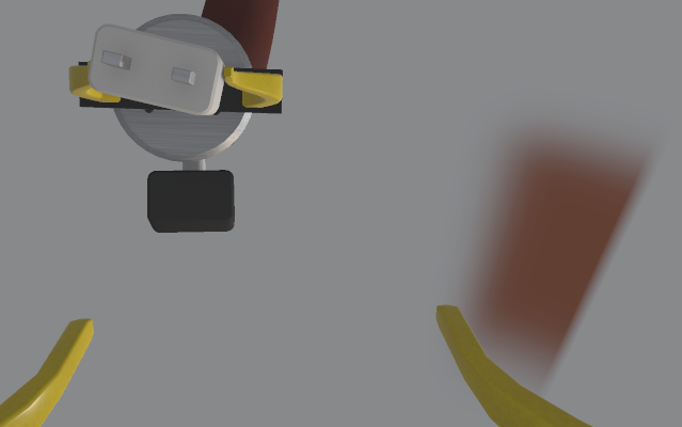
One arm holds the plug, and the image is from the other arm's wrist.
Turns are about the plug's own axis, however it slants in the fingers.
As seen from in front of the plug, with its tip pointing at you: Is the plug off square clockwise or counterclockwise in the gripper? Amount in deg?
11.3° clockwise
